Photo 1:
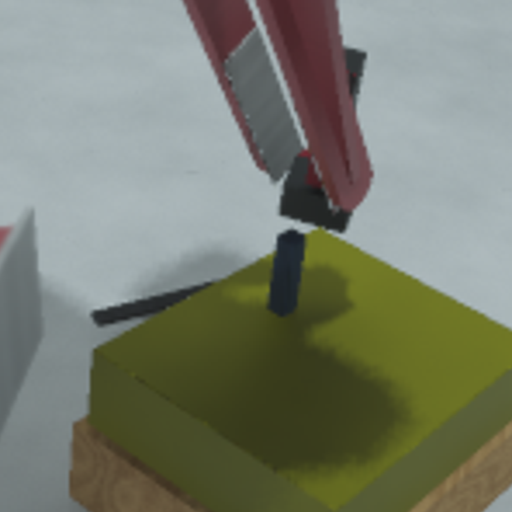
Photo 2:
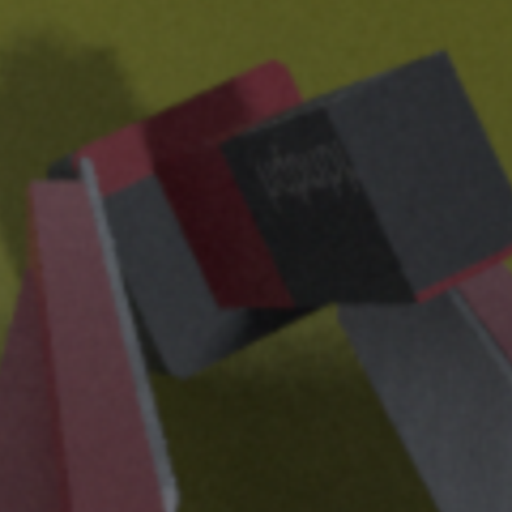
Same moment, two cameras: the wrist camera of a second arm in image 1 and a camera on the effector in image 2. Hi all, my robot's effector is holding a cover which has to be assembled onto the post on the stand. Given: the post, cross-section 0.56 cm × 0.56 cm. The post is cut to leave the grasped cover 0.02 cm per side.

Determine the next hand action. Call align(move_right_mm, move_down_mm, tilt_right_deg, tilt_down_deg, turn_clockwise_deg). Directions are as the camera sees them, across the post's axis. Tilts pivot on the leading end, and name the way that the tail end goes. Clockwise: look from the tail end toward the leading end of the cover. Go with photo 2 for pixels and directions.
align(-4.0, 3.1, -6, -6, 25)
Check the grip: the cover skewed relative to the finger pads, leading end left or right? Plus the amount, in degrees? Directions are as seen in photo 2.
left, 8°
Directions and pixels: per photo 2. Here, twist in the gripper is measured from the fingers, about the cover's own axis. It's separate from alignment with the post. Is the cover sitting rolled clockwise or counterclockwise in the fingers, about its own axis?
counterclockwise
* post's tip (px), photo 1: (292, 233)
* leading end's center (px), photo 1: (319, 205)
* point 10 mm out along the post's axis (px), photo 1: (298, 195)
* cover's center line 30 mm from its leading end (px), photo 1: (340, 94)
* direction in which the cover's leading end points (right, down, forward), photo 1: [-0.15, 0.79, 0.59]
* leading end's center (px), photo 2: (190, 223)
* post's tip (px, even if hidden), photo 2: (117, 283)
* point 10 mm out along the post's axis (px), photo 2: (138, 264)
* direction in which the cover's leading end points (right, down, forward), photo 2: [-0.15, 0.12, 0.98]
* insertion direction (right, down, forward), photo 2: [-0.05, 0.22, 0.97]
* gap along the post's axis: 8.3 mm
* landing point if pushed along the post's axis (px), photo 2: (170, 241)
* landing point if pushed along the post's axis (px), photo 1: (314, 236)
